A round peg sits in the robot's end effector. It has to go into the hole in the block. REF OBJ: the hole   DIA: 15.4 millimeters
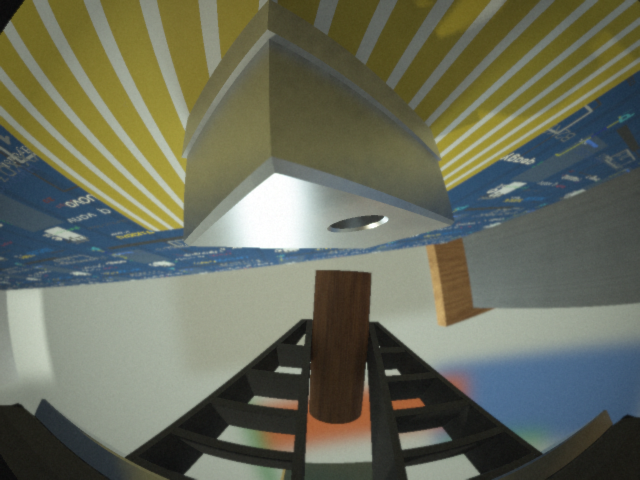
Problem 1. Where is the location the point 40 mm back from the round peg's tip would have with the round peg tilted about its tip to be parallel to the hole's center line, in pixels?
(363, 406)
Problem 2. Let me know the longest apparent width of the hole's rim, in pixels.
55 px
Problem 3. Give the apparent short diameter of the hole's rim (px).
12 px
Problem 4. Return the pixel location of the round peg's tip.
(343, 271)
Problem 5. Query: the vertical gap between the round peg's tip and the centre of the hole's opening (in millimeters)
12.3 mm
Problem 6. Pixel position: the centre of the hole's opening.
(357, 224)
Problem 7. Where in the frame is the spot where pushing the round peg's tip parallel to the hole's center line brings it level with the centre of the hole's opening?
(336, 227)
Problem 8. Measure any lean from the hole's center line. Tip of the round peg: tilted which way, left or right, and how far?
11° to the right
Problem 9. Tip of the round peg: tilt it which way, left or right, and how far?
11° to the left
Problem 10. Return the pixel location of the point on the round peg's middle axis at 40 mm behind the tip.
(335, 407)
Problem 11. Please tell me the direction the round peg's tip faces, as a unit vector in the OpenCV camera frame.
[0.05, -0.99, 0.16]
